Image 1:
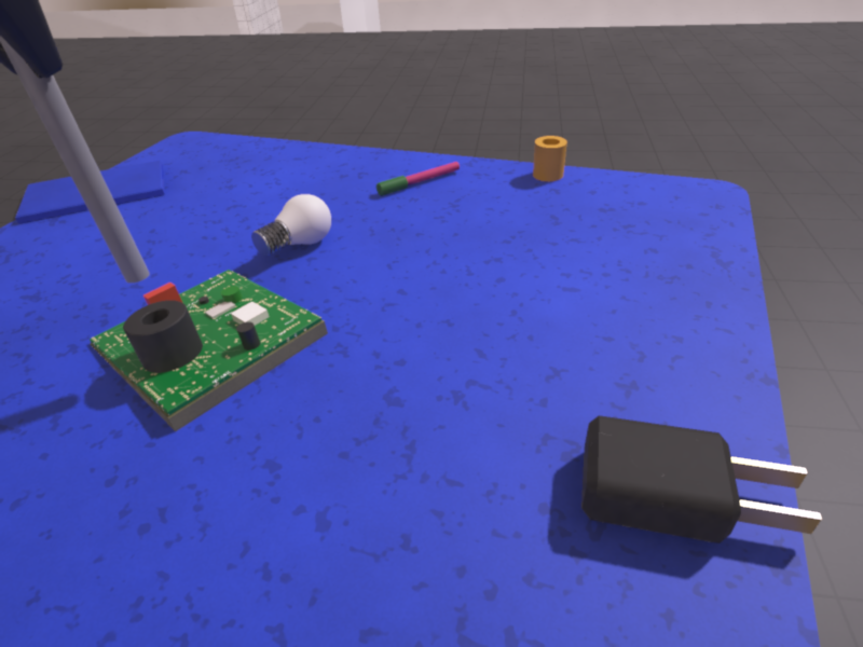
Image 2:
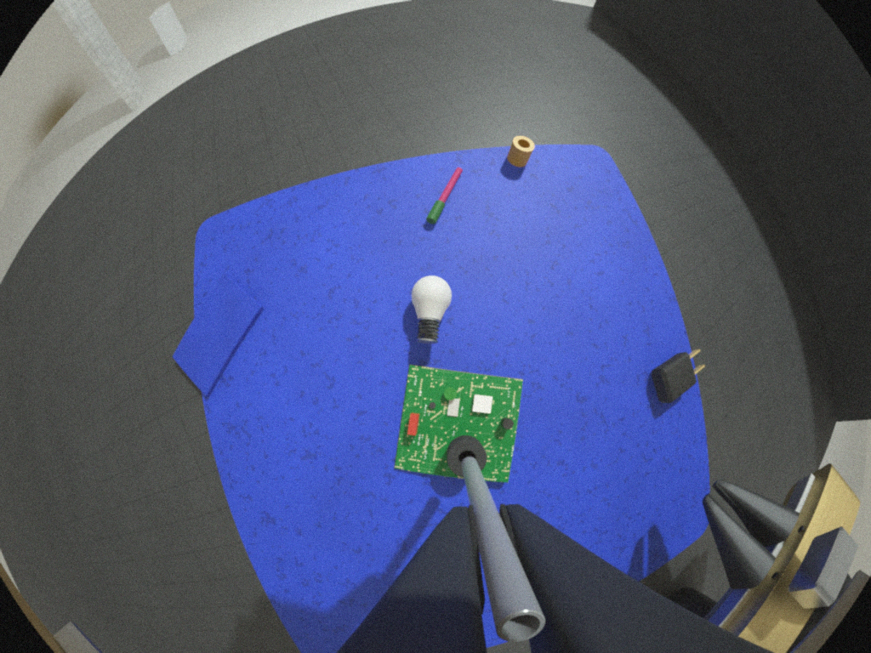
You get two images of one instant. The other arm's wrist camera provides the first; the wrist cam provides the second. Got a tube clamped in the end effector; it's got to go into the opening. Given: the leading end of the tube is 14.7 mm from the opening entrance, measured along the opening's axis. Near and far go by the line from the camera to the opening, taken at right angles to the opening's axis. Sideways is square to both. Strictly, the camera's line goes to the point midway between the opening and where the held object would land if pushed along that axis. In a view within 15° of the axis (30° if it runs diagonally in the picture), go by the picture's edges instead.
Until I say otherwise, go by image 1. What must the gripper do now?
Shift the tube 0.1 cm left. Then guide it straight in.
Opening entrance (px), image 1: (154, 316)
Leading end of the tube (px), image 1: (137, 277)
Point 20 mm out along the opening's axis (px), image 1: (128, 262)
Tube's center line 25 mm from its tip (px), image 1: (100, 202)
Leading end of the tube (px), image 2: (469, 464)
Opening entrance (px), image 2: (467, 458)
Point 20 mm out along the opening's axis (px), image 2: (470, 468)
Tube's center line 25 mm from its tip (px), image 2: (474, 480)
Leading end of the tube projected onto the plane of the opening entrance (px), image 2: (467, 457)
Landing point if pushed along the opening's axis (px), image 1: (156, 315)
